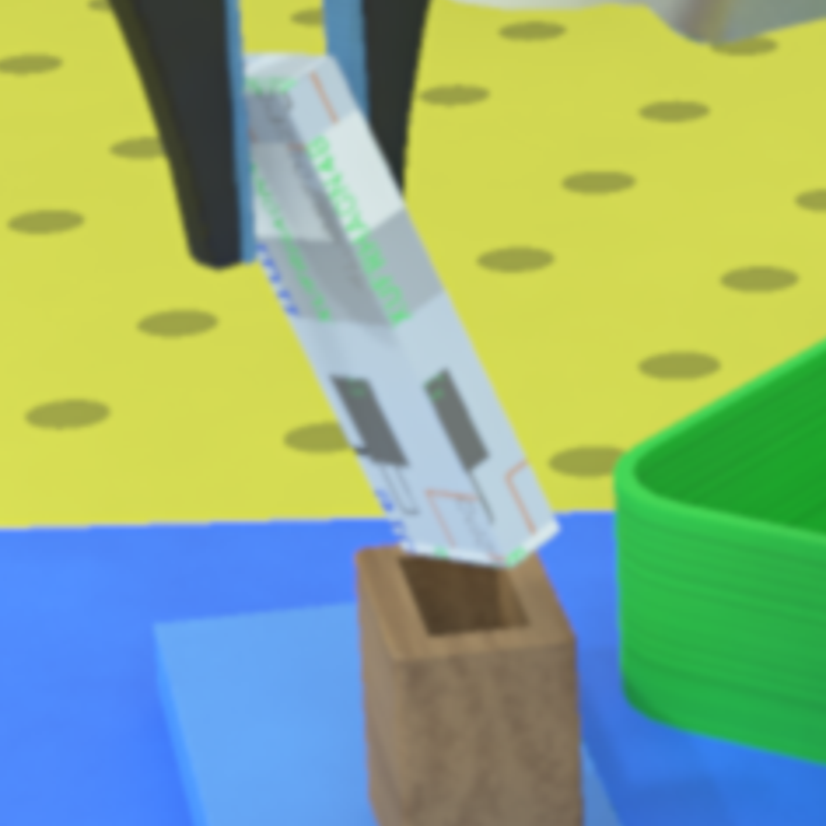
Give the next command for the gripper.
Tilt the held piece's upper end 21 deg right, pivoting on its leading end. Twist it 29 deg clockwise, as seen from its upper end. Shift the held piece 2.5 mm left and 19.0 mm away from the camera. Then guide it straight in.
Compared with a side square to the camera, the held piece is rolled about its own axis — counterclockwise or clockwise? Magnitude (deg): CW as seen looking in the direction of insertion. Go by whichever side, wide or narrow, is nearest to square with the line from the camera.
Counterclockwise, 28 deg
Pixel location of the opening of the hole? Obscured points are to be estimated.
[462, 591]
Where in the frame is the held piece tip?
[482, 542]
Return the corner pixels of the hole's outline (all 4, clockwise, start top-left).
[396, 556], [496, 546], [531, 626], [428, 637]
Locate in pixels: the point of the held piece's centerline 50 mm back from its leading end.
[292, 154]
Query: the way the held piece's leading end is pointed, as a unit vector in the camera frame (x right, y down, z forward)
[0.36, 0.84, 0.41]
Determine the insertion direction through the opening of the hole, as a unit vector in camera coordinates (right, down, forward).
[0.00, 0.93, 0.37]
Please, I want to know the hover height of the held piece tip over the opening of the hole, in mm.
13.6 mm
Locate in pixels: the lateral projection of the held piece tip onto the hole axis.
[457, 481]
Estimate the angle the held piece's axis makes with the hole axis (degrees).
21 deg
